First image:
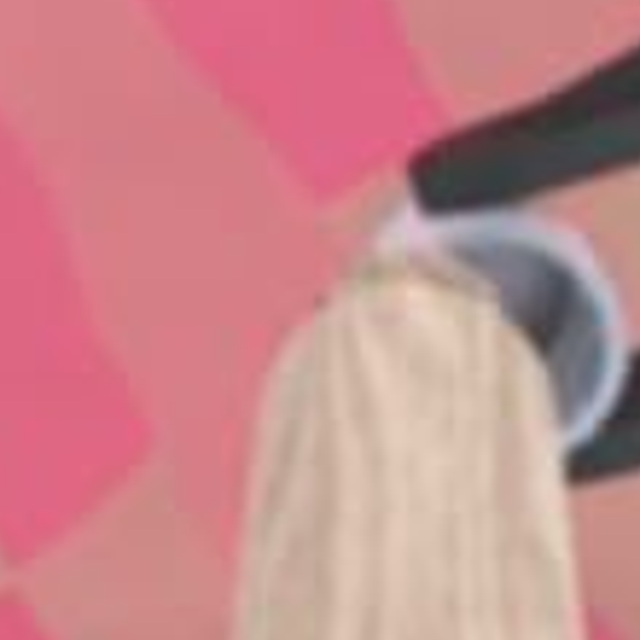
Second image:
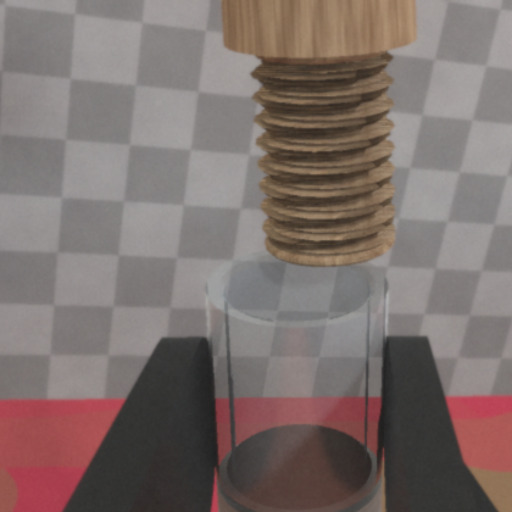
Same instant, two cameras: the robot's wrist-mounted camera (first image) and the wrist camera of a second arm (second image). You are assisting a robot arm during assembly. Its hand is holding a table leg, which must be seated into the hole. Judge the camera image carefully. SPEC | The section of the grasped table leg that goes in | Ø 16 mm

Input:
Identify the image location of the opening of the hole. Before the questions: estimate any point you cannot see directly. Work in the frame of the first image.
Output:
(501, 347)

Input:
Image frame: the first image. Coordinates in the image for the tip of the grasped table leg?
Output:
(407, 338)

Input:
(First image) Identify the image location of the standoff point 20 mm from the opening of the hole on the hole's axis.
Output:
(522, 404)

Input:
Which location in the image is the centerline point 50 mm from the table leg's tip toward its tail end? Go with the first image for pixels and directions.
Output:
(407, 559)

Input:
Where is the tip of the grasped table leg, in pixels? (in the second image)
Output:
(330, 244)

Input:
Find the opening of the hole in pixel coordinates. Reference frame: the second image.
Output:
(297, 284)

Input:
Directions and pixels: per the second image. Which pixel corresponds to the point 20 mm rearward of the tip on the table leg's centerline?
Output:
(322, 74)

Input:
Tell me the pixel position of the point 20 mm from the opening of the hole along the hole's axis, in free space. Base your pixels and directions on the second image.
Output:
(295, 112)

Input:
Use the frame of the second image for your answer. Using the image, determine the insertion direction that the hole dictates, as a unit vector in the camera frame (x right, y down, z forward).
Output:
[-0.02, 0.89, 0.45]

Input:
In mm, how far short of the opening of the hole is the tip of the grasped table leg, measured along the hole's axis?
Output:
2 mm

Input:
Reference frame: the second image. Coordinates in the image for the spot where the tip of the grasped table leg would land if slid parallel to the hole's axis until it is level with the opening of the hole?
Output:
(330, 259)

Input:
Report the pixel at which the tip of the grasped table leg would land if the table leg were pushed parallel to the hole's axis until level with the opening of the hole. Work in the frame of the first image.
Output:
(406, 333)

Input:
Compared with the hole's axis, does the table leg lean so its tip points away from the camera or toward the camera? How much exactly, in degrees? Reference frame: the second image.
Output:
Toward, 3°

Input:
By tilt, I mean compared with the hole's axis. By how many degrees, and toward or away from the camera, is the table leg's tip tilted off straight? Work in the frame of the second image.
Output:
3 degrees, toward the camera.

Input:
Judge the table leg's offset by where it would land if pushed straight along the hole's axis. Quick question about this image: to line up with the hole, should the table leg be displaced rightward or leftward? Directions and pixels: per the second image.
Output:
It should be displaced leftward.

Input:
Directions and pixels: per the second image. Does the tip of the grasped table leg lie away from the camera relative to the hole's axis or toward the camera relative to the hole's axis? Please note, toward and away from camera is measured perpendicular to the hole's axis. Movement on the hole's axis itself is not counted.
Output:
Away

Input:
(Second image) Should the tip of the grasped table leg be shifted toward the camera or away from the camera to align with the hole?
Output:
Toward

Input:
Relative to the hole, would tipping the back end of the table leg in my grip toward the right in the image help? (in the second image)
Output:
Yes

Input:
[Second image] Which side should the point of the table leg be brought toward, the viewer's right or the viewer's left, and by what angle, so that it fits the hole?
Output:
The viewer's left, 3°

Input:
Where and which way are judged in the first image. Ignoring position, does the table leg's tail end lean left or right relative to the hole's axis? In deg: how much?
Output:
Left, 2°

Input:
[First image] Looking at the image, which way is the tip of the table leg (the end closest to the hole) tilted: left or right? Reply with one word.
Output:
right
